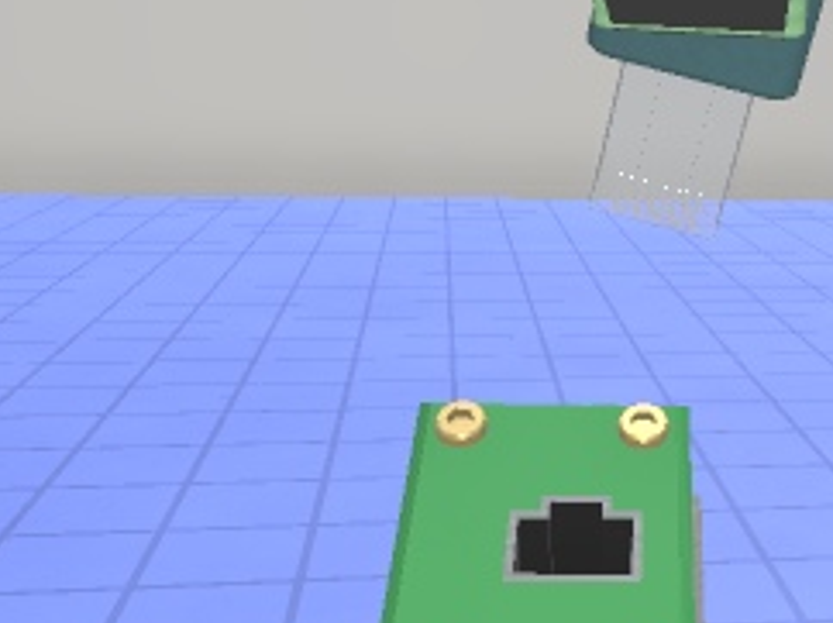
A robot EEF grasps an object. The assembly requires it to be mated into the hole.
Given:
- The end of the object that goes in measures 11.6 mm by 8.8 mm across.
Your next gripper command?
Swing the object's tail end 12° to the left and 15° toward the viewer, pivoting on its tip. Turn it 8° anticlockwise, as seen from its tail end. Move the object 0.74 cm to the left and 0.64 cm toward the viewer. Then push it straight in.
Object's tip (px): (654, 211)
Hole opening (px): (574, 545)
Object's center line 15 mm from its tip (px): (693, 58)
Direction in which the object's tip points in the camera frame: [-0.25, 0.89, 0.39]
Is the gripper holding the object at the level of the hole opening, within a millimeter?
No
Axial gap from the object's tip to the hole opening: 4.00 cm
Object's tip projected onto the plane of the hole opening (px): (643, 497)
